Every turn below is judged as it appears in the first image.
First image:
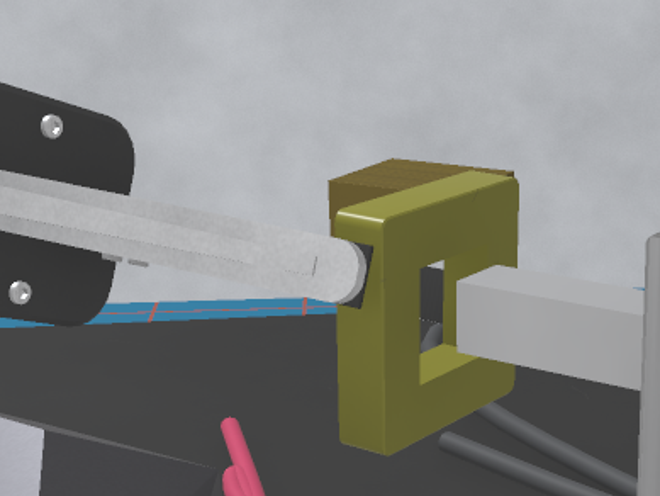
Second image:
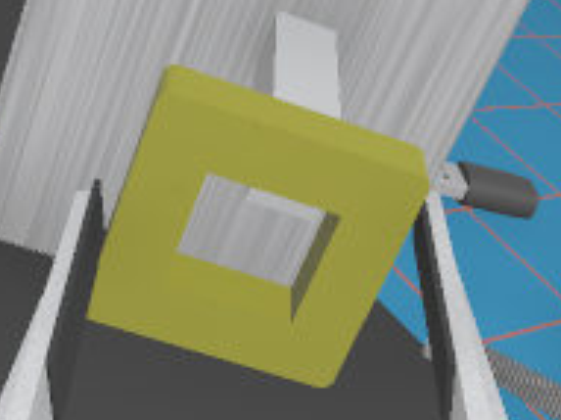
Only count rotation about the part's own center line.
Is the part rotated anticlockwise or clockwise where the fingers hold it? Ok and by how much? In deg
21 degrees anticlockwise
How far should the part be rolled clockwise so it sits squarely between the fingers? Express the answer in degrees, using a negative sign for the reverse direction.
+21
